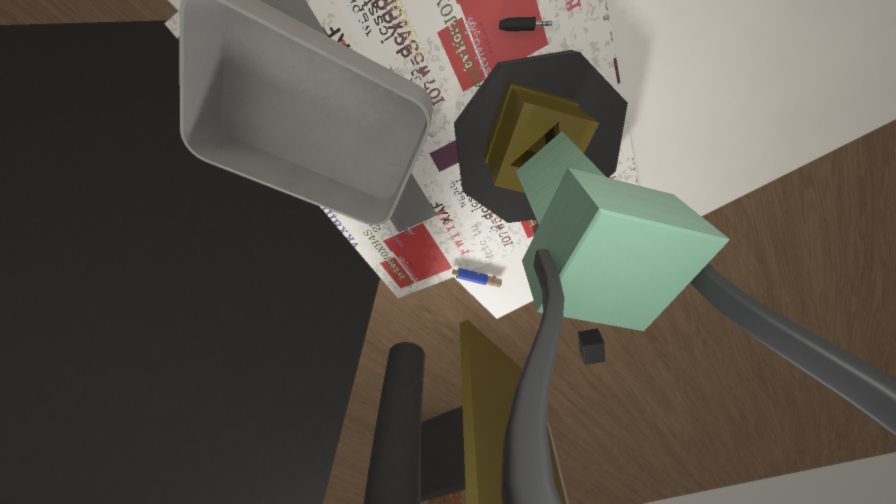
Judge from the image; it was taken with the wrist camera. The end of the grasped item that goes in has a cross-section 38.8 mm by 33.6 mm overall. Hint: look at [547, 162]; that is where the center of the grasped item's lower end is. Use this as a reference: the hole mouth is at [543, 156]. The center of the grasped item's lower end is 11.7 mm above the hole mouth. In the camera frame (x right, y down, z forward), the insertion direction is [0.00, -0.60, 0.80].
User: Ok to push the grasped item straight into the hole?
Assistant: Yes. It's lined up and straight, so push it straight in.

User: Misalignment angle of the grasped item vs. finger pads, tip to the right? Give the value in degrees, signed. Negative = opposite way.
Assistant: 0
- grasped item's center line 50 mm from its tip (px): [569, 195]
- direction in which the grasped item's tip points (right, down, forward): [0.00, -0.60, 0.80]
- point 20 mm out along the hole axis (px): [550, 166]
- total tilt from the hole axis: 0 degrees
